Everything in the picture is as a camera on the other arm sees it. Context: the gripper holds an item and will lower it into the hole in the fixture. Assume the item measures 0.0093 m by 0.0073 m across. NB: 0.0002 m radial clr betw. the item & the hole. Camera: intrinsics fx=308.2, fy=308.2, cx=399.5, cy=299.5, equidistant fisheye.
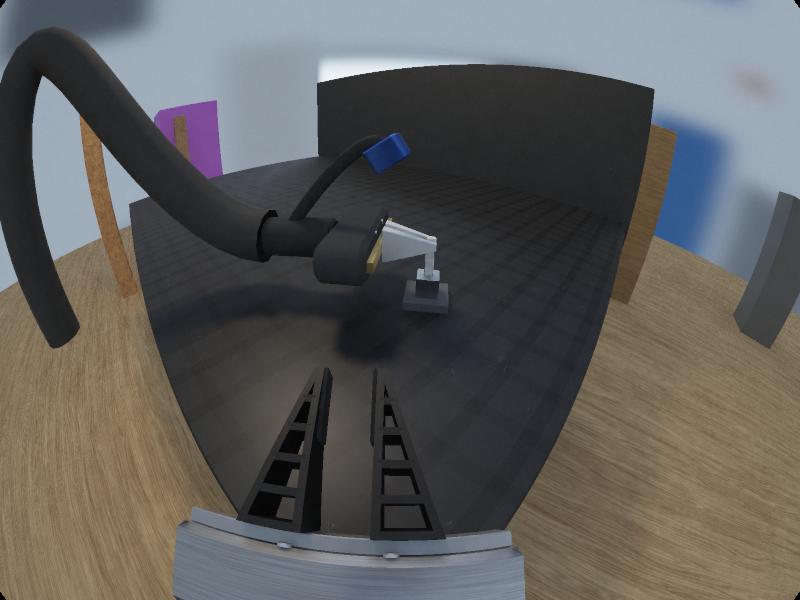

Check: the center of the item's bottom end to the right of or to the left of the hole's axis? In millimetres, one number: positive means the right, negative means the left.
0.0
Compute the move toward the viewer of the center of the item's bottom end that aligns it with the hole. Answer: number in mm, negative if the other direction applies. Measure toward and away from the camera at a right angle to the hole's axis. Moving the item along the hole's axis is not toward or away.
0.0
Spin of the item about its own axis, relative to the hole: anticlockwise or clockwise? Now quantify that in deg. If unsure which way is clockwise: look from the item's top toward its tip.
Unclear from this view: somewhere between 31° clockwise and 20° anticlockwise. A closer look or another angle would help.
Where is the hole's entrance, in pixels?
(428, 274)
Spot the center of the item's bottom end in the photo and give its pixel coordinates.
(428, 274)
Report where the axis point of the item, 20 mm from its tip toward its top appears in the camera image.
(429, 256)
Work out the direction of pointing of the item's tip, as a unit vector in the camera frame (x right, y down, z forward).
[-0.04, 0.84, 0.54]
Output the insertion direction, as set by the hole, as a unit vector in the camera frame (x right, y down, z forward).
[-0.03, 0.84, 0.54]
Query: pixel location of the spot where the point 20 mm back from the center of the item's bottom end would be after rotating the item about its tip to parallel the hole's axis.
(429, 256)
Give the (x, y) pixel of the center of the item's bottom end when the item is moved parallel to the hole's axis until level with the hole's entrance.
(428, 274)
